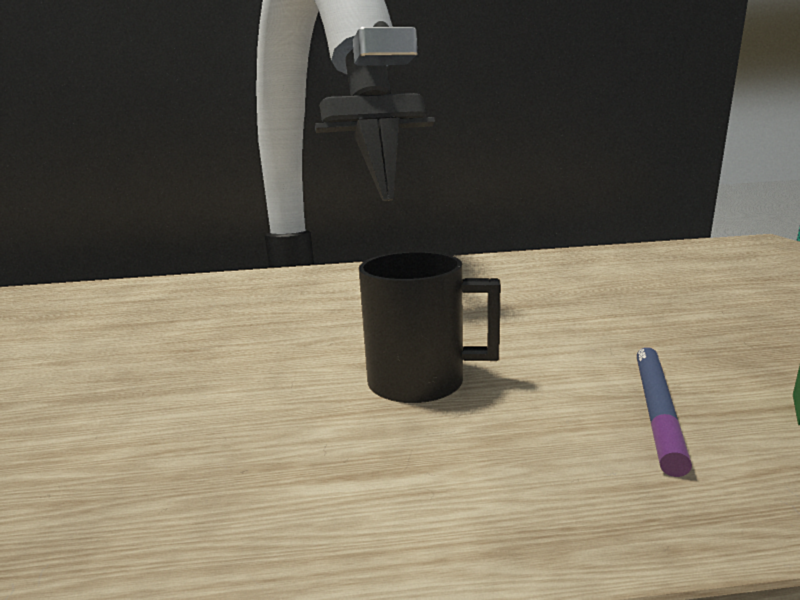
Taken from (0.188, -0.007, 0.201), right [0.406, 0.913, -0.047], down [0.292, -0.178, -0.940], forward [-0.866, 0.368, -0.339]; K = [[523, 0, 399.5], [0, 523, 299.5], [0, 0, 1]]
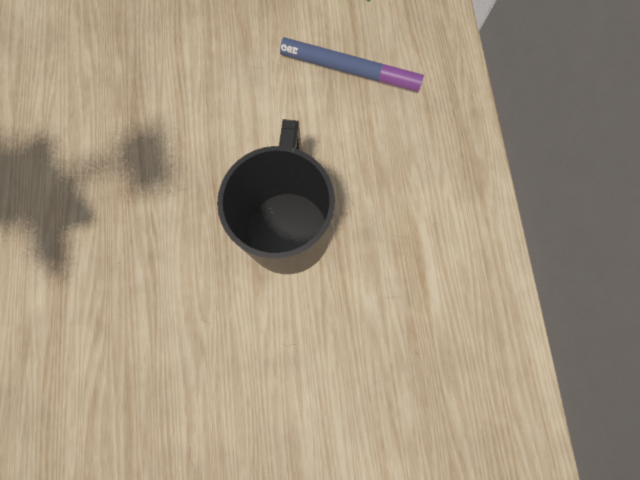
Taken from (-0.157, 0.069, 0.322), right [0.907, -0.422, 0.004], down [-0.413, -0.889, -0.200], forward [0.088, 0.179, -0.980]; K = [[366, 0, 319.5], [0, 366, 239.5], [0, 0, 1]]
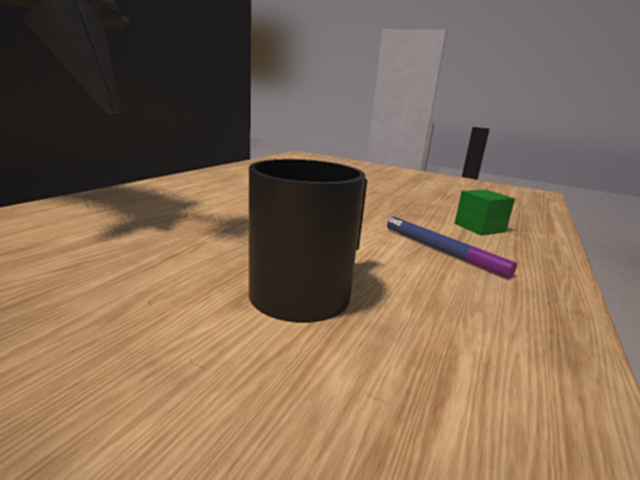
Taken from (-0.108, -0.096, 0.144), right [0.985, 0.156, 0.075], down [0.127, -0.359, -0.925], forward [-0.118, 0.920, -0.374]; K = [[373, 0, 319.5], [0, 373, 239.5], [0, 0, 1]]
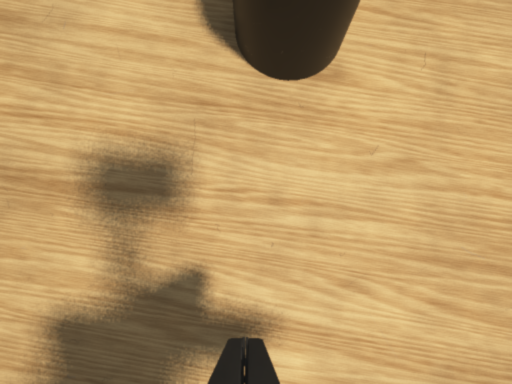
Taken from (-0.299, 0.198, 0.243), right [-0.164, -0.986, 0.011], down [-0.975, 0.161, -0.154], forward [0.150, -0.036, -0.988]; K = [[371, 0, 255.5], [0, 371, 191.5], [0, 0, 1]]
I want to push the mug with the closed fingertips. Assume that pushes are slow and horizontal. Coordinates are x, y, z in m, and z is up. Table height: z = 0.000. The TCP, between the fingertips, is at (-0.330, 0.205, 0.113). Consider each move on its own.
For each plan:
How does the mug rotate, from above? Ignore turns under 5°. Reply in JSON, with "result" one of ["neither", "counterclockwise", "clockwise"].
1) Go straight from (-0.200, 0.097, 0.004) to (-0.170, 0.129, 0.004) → {"result": "neither"}
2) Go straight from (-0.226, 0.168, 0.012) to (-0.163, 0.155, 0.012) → {"result": "neither"}
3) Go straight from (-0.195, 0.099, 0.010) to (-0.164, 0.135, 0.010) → {"result": "neither"}
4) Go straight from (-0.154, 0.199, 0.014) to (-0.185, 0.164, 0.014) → {"result": "counterclockwise"}
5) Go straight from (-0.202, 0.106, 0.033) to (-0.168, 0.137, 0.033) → {"result": "neither"}
